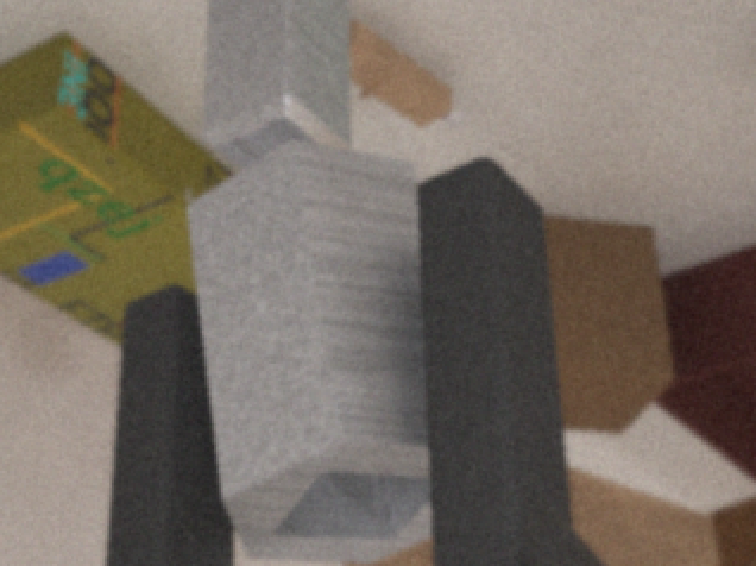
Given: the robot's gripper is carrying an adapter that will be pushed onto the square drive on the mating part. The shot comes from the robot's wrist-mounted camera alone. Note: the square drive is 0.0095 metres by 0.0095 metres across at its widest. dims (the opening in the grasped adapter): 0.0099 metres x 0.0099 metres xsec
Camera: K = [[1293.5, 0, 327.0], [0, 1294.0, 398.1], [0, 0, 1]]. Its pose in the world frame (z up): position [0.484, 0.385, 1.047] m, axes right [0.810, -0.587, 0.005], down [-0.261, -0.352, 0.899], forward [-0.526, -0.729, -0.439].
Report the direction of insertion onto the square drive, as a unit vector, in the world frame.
[0.00, 0.00, -1.00]

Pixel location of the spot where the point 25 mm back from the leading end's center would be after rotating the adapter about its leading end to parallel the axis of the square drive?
[307, 508]

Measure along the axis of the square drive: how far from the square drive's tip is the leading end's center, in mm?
7.8 mm

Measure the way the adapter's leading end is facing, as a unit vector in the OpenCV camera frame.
[-0.15, -0.85, 0.50]

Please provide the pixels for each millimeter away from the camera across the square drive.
7.1

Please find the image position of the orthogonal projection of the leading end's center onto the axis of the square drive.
[276, 231]

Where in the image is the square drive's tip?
[277, 154]

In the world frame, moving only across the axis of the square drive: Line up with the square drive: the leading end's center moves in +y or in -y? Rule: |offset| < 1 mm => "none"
none

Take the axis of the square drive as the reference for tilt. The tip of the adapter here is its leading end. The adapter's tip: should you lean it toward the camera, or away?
toward

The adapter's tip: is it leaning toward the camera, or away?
away

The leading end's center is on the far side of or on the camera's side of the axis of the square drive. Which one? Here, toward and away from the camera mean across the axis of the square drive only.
camera's side

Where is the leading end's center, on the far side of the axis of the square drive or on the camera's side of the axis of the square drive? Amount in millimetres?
camera's side, 1.5 mm

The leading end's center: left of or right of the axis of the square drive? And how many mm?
right, 2.6 mm

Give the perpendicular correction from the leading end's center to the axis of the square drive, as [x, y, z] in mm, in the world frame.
[-3.0, 0.4, 0.0]

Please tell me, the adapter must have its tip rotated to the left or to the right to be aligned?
To the right.

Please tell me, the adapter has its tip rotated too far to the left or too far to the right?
Too far to the left.

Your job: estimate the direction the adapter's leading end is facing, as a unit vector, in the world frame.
[-0.16, 0.02, -0.99]

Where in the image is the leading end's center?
[307, 221]

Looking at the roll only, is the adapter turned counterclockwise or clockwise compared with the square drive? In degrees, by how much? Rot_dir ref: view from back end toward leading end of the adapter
counterclockwise, 30°

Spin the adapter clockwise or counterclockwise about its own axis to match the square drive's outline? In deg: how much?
clockwise, 30°
